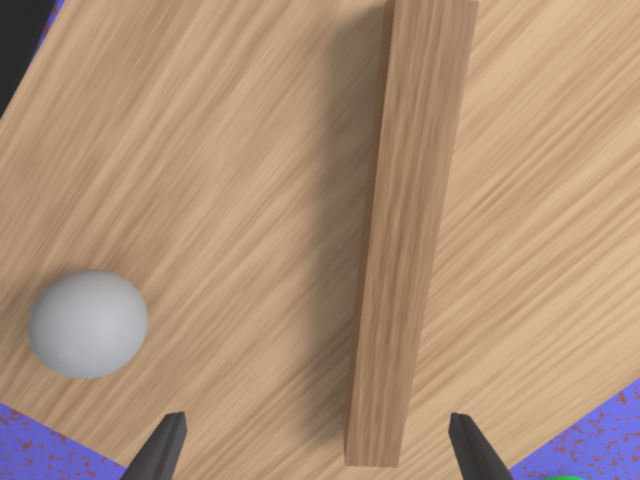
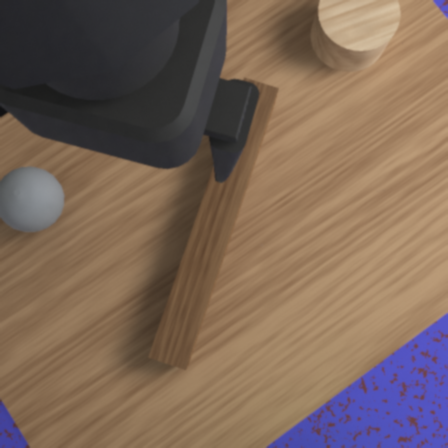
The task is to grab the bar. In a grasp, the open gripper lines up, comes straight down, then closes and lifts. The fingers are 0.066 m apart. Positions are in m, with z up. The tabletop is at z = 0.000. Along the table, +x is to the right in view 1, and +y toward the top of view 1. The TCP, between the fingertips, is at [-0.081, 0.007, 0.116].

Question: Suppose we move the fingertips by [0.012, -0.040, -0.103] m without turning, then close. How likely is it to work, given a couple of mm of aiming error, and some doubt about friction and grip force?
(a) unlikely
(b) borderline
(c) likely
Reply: b

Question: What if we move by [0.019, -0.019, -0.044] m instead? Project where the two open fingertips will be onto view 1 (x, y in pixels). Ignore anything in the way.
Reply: [280, 364] and [465, 365]

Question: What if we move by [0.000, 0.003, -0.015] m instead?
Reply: [199, 368] and [436, 369]

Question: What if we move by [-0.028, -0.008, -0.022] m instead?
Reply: [115, 383] and [333, 384]
